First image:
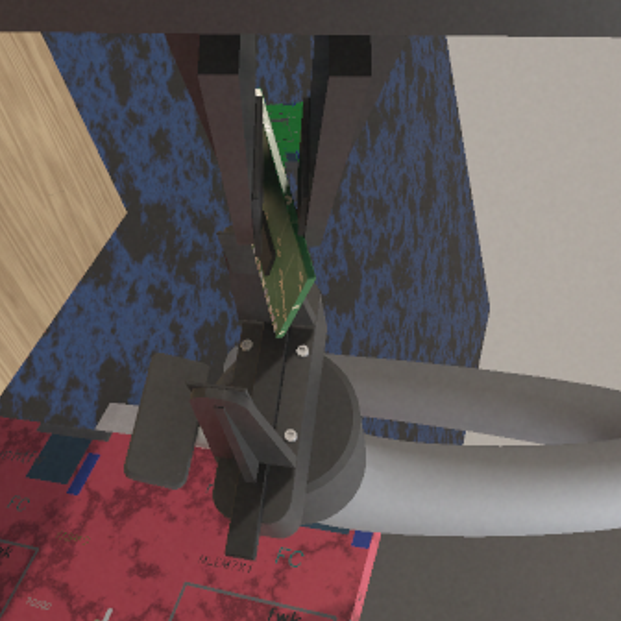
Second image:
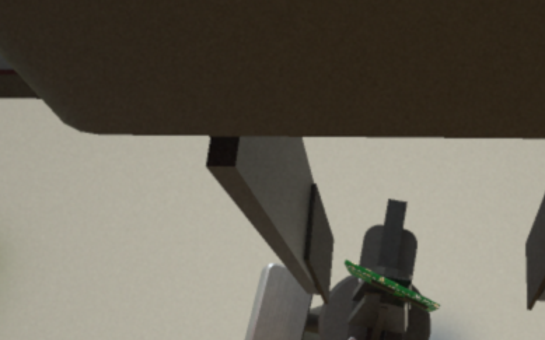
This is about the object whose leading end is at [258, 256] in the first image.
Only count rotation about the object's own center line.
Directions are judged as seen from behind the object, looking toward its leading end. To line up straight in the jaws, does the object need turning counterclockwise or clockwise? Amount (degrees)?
16° clockwise
